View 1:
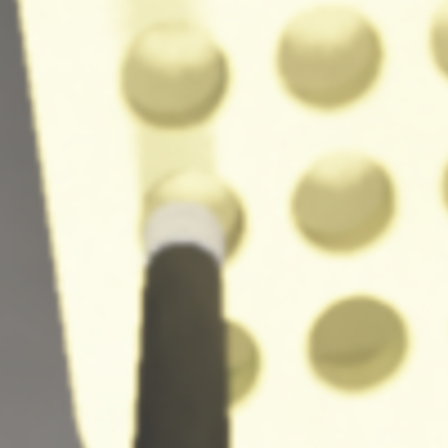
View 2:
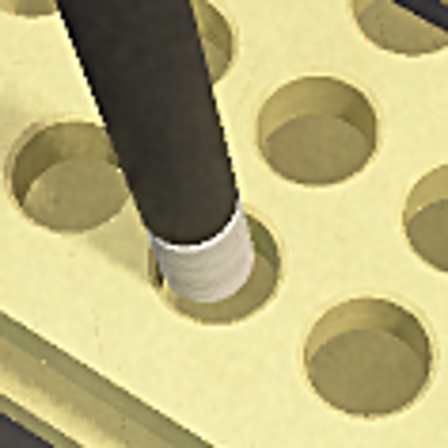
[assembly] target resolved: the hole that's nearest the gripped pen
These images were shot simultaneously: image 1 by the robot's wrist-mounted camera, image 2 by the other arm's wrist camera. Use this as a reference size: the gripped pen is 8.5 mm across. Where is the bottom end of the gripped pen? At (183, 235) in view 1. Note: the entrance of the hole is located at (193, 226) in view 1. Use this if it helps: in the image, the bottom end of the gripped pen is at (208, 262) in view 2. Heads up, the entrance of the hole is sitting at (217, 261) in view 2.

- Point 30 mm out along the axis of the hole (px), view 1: (229, 335)
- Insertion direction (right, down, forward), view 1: [-0.08, -0.28, 0.96]
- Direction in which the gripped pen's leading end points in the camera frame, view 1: [0.02, -0.27, 0.96]
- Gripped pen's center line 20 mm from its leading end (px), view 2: (175, 160)
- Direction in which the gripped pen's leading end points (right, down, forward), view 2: [0.11, 0.19, 0.98]
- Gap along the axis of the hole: 2.2 mm
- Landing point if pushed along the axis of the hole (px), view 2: (209, 273)
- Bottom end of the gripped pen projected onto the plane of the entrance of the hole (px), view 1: (180, 228)
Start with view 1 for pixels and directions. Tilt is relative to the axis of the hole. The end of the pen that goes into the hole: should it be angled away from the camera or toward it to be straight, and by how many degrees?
Toward the camera, 2°
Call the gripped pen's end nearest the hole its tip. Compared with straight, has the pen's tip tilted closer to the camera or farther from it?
Farther from the camera.
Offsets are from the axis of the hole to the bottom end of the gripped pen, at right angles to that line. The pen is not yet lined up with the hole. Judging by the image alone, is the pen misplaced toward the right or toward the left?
Toward the left
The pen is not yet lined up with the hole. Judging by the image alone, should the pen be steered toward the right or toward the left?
Toward the right
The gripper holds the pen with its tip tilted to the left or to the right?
The tip is tilted to the right.
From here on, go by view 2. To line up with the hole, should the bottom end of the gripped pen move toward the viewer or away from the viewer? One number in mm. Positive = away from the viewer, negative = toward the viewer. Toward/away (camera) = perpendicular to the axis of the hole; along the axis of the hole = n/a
1.1
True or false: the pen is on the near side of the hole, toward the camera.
True
